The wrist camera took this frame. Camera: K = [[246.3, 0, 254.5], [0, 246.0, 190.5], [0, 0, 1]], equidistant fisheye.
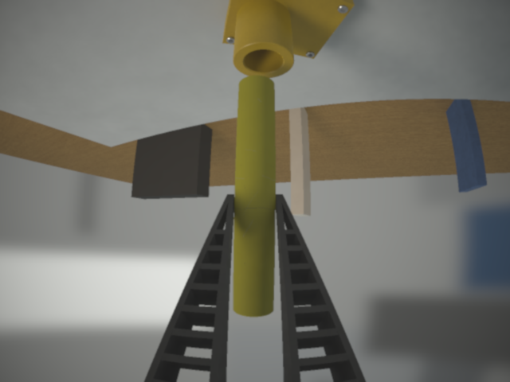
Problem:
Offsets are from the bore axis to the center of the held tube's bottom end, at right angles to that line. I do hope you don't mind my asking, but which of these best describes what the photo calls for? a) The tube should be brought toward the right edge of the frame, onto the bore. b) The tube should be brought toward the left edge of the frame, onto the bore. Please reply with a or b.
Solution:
a

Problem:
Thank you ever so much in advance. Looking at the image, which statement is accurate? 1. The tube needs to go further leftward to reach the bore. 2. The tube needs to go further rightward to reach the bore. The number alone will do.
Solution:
2

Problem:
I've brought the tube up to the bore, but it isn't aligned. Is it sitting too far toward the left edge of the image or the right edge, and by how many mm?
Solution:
The left edge, 3.6 mm

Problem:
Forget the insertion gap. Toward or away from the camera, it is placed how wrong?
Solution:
Too far away from the camera

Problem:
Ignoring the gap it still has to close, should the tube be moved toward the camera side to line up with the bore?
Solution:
Yes

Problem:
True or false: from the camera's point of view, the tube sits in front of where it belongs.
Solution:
False
